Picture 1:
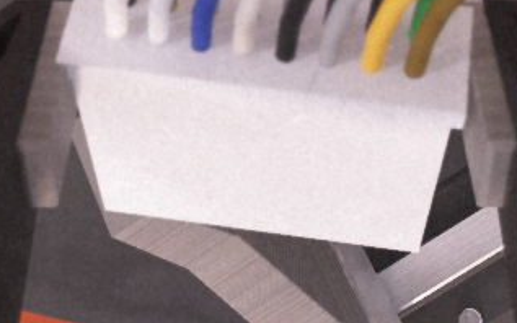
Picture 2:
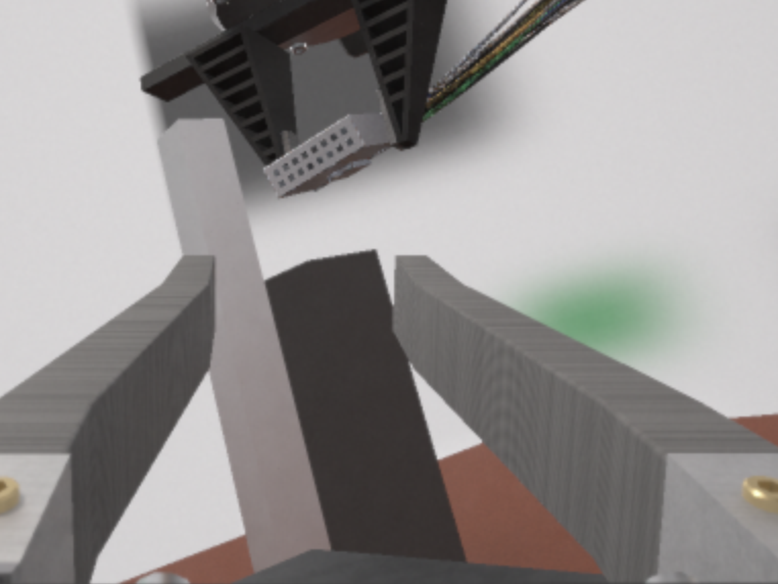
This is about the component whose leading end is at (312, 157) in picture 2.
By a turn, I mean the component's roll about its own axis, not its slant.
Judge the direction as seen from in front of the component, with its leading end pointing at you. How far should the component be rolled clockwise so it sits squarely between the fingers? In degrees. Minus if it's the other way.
9

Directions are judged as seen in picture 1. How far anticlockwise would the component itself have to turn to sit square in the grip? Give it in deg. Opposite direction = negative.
9

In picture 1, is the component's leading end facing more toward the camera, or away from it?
away
